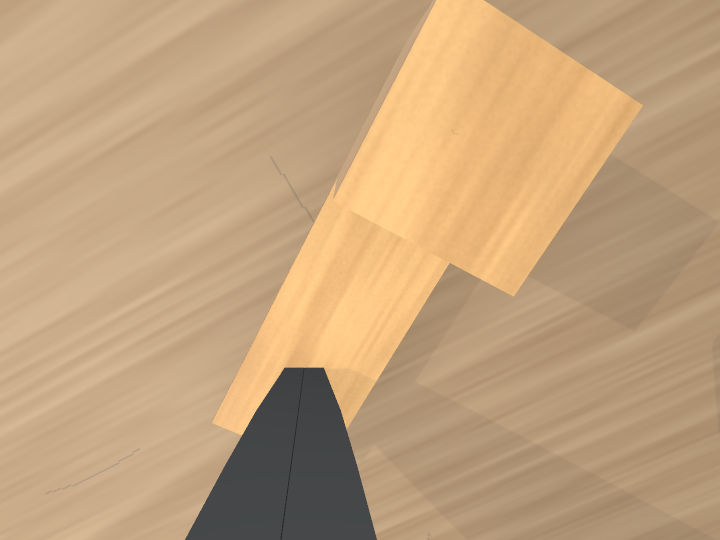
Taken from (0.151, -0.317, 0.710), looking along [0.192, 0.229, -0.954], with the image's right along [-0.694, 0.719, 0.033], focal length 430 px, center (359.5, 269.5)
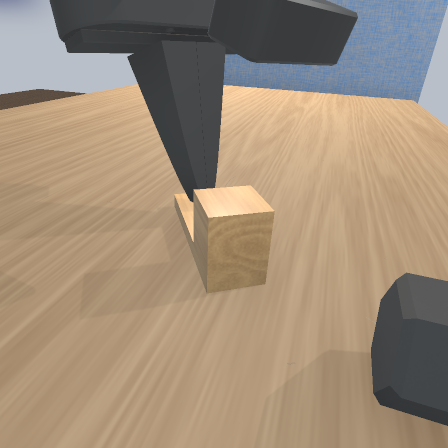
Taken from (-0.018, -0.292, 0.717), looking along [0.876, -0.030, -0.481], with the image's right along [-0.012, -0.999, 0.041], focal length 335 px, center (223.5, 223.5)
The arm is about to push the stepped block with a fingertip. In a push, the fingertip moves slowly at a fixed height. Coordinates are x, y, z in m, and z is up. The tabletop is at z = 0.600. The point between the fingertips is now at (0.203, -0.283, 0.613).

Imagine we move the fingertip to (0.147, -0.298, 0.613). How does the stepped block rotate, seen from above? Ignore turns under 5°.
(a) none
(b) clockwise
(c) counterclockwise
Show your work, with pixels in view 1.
The push goes from (306, 385) to (422, 183).
In view 1, it goes mostly up.
The center of mass is at (399, 224).
The push's line passes through the center of mass.
Pushing up, through the center of mass, slides it with almost no turn.
Answer: a

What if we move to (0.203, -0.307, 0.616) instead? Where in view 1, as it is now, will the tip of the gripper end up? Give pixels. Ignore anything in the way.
(226, 329)

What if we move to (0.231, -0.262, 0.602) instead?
(296, 463)

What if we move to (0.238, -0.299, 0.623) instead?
(153, 460)
